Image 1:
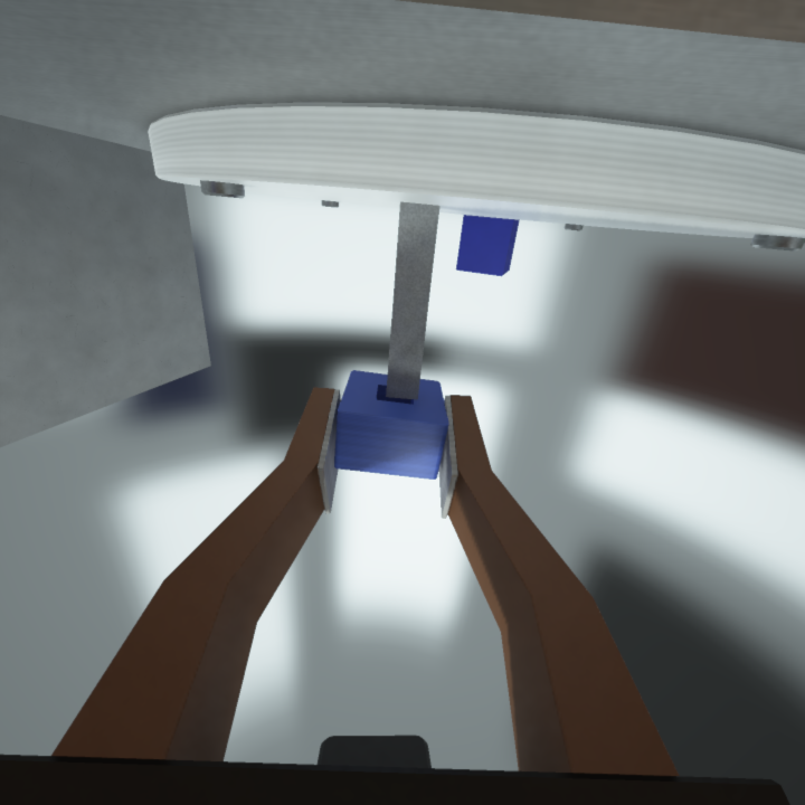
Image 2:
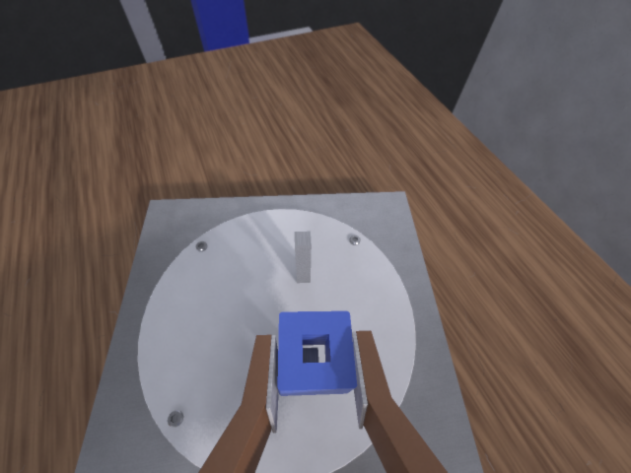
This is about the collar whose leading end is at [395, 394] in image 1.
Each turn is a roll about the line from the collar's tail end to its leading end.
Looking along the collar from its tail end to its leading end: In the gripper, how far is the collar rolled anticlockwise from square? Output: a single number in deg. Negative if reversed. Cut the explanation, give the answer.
0
